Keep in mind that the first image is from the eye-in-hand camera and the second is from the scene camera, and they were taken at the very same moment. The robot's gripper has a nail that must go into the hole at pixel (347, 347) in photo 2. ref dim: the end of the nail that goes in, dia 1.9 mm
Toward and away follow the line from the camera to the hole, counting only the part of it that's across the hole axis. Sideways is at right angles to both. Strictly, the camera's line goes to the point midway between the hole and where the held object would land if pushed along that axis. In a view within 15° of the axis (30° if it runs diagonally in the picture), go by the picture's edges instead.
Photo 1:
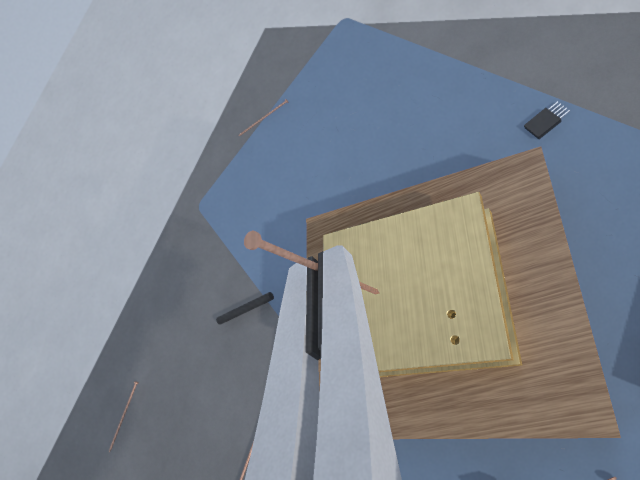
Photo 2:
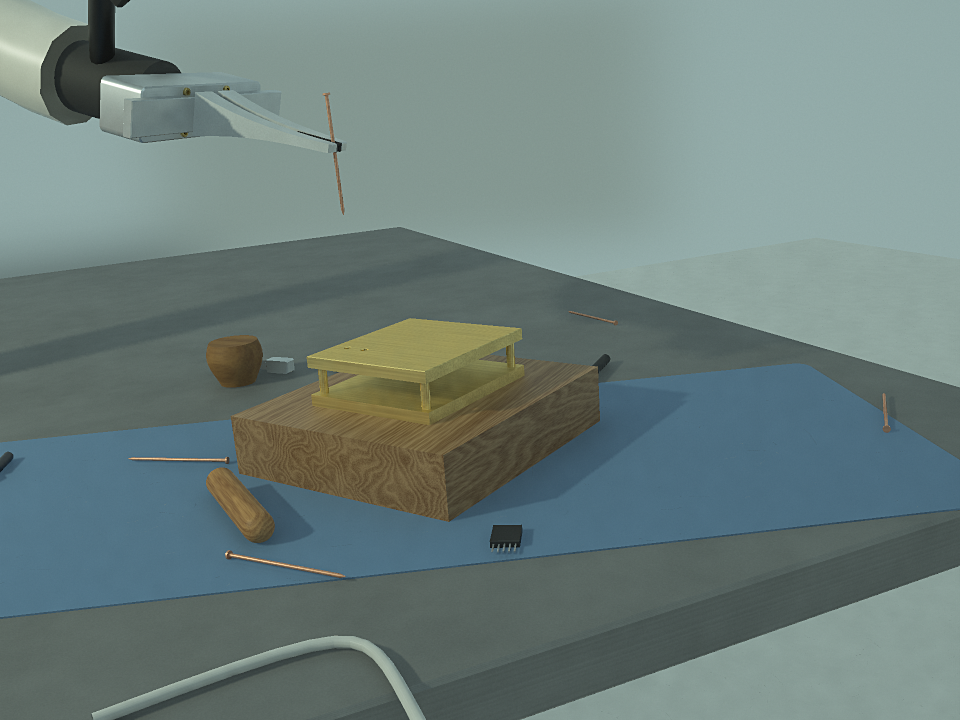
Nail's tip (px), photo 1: (379, 293)
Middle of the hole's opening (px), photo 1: (455, 339)
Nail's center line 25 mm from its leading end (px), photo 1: (342, 277)
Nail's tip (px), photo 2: (343, 215)
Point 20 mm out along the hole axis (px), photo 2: (344, 313)
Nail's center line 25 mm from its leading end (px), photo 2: (337, 169)
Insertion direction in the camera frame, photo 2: [0.07, 0.96, 0.27]
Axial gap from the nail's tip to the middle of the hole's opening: 76 mm
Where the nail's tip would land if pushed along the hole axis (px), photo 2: (357, 347)
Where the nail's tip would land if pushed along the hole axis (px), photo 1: (447, 329)
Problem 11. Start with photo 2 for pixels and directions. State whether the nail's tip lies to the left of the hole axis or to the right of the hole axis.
Right
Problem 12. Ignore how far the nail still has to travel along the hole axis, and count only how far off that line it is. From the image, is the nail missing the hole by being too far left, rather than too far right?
No
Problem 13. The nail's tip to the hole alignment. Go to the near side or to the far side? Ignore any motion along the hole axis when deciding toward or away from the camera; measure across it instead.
Far side
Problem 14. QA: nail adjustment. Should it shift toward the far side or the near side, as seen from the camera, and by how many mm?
Far side, 1 mm
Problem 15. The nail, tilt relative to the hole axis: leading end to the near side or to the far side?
Near side
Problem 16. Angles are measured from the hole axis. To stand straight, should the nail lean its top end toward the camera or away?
toward
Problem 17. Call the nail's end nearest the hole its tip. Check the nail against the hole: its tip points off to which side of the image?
Right
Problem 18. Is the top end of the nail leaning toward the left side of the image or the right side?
Left side
